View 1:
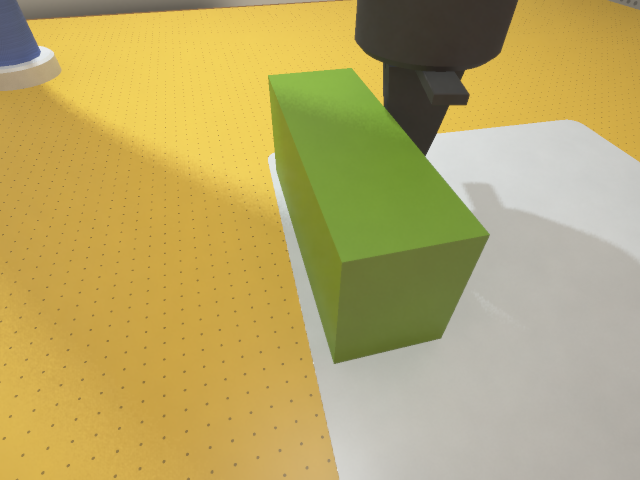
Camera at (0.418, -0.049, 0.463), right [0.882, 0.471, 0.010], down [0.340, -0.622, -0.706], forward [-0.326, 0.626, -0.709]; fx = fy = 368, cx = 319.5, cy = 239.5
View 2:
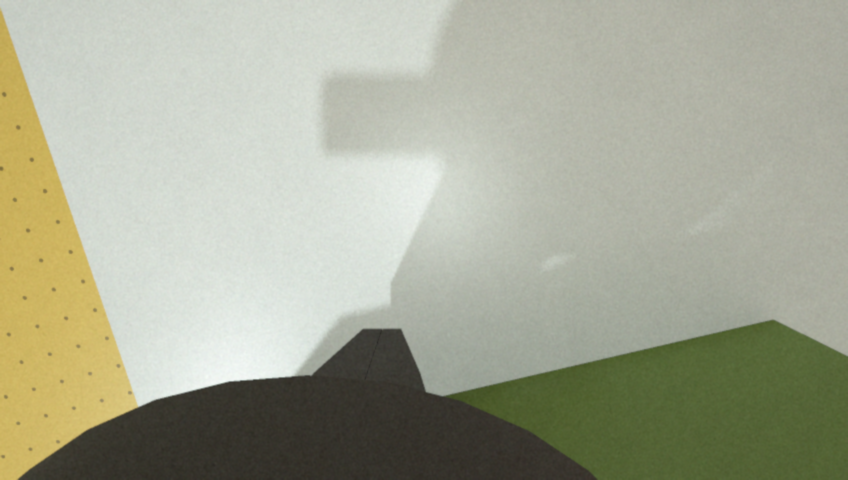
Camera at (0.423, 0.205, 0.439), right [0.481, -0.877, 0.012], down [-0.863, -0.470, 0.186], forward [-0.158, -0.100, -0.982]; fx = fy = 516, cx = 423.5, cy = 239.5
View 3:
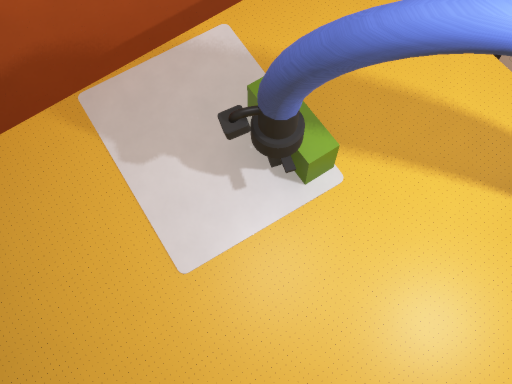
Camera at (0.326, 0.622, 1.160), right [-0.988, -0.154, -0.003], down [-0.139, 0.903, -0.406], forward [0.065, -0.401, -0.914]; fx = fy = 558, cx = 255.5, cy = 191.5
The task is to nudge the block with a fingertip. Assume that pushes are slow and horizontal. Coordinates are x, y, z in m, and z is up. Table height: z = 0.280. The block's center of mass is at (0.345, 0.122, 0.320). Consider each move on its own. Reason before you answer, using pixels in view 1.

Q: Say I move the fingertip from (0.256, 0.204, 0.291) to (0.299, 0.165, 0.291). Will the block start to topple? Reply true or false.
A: Center of mass: (344, 191)
Path: (292, 139) to (313, 174)
The push is 0.011 m up, and the edge of the base is 0.091 m past the center of mass.
Tipping takes table friction over about 8.3, and most tables have less.
Answer: false

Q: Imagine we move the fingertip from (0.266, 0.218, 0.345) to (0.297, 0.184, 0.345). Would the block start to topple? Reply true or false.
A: Center of mass: (344, 191)
Path: (308, 75) to (323, 99)
The push is 0.065 m up, and the edge of the base is 0.091 m past the center of mass.
Tipping takes table friction over about 1.4, and most tables have less.
Answer: false

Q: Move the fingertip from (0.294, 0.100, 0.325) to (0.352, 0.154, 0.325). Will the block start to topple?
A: Center of mass: (344, 191)
Path: (255, 179) to (373, 163)
The push is 0.045 m up, and the edge of the base is 0.033 m past the center of mass.
Tipping takes table friction over about 0.7, and most tables have less.
Answer: No.

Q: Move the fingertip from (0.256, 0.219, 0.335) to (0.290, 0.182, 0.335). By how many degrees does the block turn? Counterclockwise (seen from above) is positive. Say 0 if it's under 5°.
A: Center of mass: (344, 191)
Path: (299, 85) to (313, 111)
Looking along the push, its line passes 0.001 m right of the center of mass.
That leaves almost no lever to turn it.
Answer: 0

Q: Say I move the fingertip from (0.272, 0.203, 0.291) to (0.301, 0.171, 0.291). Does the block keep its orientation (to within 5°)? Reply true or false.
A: Center of mass: (344, 191)
Path: (307, 144) to (319, 171)
Looking along the push, its line passes 0.001 m left of the center of mass.
That leaves almost no lever to turn it.
Answer: true
